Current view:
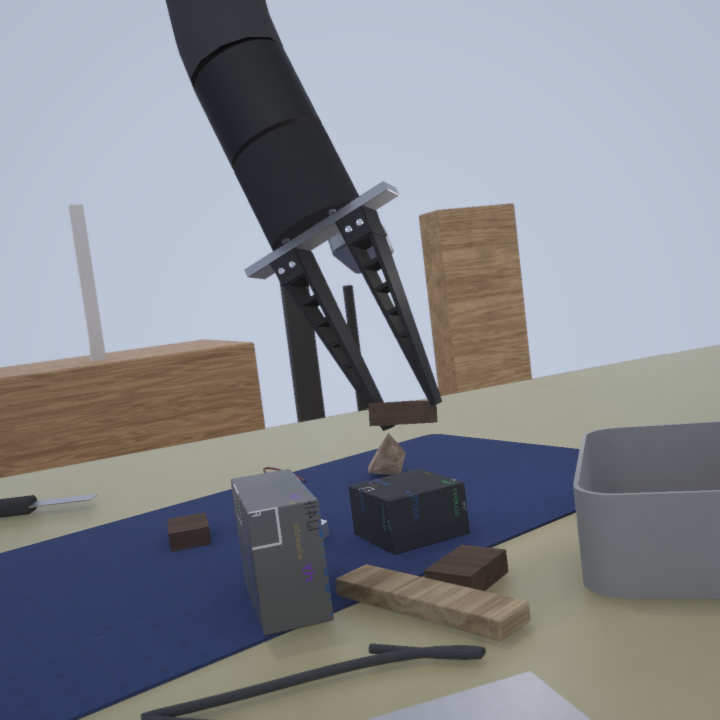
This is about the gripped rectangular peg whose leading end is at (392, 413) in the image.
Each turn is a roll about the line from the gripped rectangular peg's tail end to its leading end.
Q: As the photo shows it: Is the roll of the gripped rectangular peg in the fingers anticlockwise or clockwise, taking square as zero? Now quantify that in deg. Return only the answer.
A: 23° clockwise
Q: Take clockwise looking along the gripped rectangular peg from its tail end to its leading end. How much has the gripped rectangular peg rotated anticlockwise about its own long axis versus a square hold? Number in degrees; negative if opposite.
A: +23
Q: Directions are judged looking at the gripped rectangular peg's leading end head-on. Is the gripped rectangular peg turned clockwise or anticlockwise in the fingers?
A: Clockwise
